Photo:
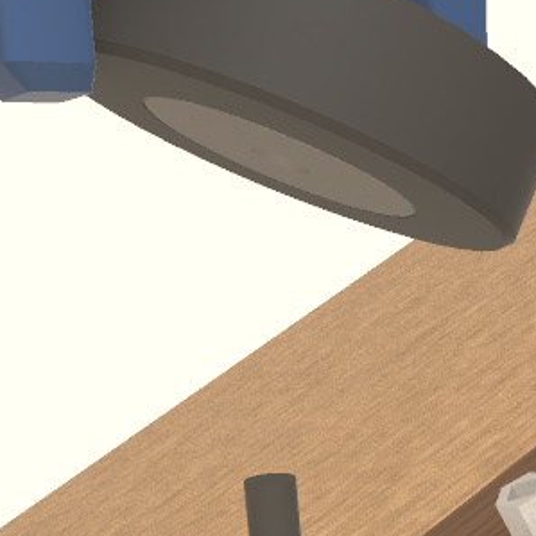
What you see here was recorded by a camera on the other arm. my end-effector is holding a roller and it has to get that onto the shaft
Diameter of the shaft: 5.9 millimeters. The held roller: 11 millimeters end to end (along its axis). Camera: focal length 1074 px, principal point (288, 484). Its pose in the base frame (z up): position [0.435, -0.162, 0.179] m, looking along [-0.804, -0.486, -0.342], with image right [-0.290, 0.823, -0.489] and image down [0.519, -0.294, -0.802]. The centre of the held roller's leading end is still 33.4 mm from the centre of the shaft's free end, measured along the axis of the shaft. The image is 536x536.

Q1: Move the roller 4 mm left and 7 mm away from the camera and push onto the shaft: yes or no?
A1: No. Swing the roller's back end 26 degrees left and 6 degrees towards the camera, pivoting on its leading end. Then make that move, and guide it straight on.
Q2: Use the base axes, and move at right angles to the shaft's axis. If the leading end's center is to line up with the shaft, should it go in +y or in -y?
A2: -y
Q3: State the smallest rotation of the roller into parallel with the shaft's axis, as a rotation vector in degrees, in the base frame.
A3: [22, 16, 1]
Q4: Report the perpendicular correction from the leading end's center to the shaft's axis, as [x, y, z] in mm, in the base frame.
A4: [-4.8, -6.2, 0.8]
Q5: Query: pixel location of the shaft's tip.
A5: (269, 479)
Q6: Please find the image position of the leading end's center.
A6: (280, 160)
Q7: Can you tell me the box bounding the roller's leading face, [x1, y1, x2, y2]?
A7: [42, 45, 511, 254]
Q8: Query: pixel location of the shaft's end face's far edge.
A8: (269, 473)
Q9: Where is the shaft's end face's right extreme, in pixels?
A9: (296, 477)
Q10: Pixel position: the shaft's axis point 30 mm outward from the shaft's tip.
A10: (244, 201)
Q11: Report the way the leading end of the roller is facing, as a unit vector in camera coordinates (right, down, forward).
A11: [-0.36, 0.92, 0.12]
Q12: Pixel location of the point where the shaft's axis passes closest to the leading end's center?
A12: (241, 167)
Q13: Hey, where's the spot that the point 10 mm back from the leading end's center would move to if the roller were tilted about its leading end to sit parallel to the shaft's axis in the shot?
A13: (271, 51)
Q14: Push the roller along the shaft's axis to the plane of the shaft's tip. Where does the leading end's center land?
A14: (307, 491)
